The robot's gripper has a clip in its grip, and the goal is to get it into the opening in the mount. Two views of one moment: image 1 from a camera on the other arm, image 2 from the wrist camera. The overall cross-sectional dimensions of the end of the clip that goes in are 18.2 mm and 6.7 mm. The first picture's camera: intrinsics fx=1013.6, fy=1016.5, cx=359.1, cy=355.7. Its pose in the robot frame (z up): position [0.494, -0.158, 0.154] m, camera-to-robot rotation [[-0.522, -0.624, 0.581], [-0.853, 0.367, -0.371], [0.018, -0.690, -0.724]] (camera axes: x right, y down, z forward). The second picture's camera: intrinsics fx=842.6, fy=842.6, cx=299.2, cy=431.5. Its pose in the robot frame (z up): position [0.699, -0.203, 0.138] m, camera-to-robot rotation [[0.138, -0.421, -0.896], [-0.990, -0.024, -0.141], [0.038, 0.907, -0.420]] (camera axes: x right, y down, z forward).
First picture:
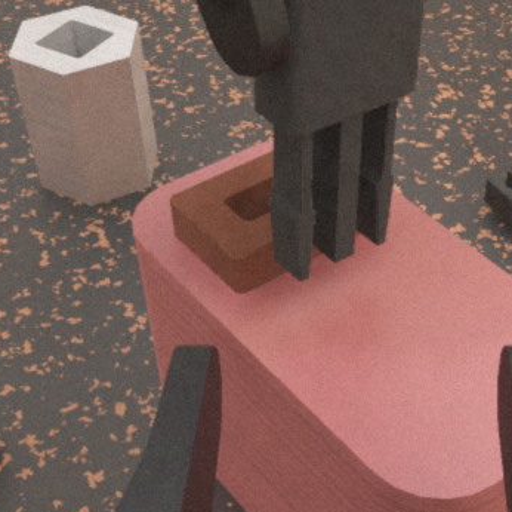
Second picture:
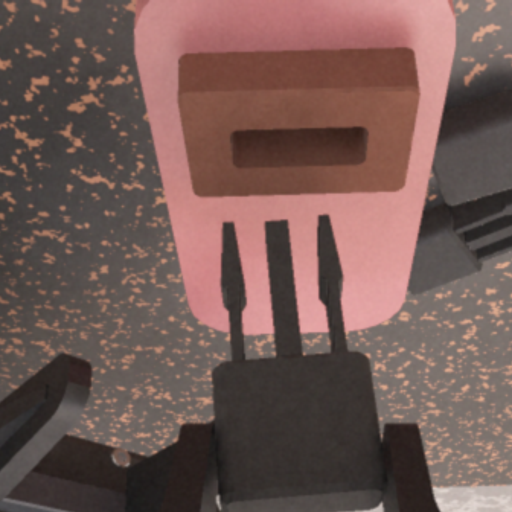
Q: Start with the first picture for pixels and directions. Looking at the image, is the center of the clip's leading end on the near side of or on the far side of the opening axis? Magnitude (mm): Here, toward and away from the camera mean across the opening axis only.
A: 16 mm to the near side
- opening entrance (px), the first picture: (281, 189)
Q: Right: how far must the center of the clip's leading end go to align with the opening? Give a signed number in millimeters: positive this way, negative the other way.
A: -7
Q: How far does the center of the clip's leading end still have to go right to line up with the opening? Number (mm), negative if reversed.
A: -7
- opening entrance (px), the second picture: (299, 148)
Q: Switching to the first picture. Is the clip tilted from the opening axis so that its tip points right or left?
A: left
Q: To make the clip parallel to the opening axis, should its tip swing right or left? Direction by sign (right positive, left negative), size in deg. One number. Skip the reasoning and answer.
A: 2
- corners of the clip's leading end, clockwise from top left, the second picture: (222, 222), (329, 213), (328, 241), (225, 249)
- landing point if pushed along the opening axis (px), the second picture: (276, 228)
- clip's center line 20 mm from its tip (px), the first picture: (335, 133)
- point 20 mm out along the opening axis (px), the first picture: (276, 78)
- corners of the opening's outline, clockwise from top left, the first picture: (220, 200), (313, 157), (341, 178), (246, 223)
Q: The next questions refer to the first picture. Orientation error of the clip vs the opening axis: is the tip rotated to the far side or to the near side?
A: near side
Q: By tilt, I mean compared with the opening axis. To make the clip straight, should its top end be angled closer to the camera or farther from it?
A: It should be angled closer to the camera.
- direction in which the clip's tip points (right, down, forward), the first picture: [-0.05, 0.72, 0.69]
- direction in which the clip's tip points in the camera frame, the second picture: [-0.09, -0.90, 0.43]
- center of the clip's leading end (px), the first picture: (330, 250)
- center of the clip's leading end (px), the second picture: (276, 232)
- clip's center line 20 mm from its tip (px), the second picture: (287, 342)
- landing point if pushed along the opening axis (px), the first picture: (330, 253)
